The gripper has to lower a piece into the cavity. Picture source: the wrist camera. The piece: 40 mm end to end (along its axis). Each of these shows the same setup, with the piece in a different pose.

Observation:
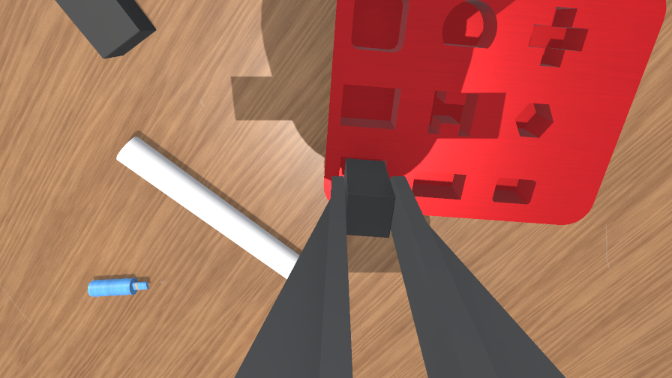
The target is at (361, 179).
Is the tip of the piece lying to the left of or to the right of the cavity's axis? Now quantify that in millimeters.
right, 1 mm

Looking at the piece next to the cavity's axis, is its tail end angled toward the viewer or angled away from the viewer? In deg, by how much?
0.0 deg

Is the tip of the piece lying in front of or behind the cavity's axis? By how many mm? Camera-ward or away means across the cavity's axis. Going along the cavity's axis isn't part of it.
in front, 1 mm

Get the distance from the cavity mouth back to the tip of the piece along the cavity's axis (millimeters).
0 mm

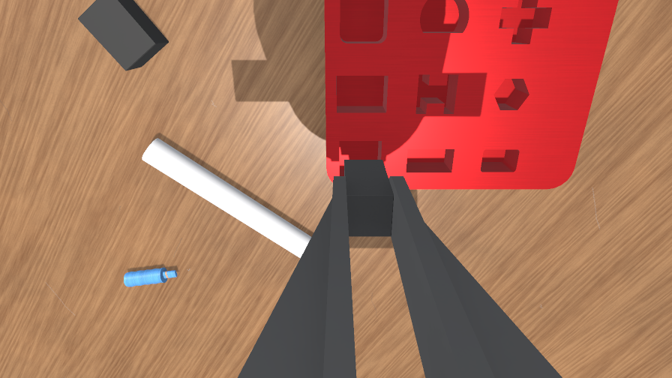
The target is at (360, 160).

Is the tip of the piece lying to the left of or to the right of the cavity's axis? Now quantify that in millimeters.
0 mm

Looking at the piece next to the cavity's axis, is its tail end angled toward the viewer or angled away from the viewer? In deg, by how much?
0.0 deg

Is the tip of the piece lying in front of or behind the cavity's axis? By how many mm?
0 mm

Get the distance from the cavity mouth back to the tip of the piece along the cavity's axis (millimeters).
23 mm

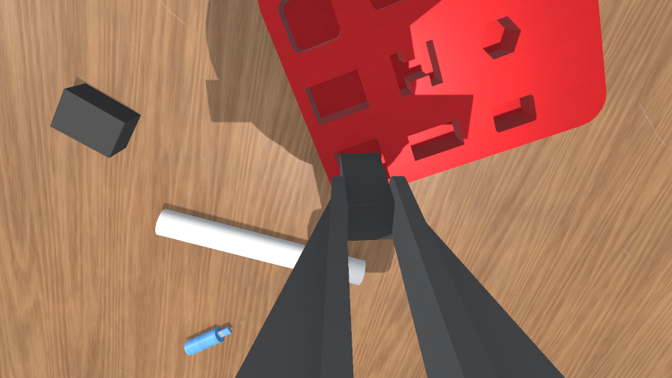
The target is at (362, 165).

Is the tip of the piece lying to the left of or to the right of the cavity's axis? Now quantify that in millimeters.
left, 2 mm

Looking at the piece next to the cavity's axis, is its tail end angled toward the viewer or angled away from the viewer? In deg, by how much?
away, 10.9 deg

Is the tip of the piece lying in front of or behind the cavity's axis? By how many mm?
in front, 1 mm

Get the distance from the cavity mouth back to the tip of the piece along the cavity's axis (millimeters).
7 mm

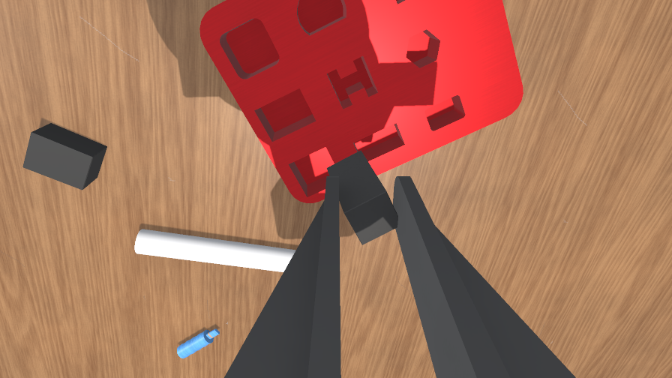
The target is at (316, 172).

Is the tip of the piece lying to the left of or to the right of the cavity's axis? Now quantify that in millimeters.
right, 17 mm

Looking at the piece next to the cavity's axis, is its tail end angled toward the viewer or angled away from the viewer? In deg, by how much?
away, 3.9 deg

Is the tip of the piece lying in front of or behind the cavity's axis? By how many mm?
in front, 7 mm

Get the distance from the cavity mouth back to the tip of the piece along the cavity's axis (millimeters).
25 mm
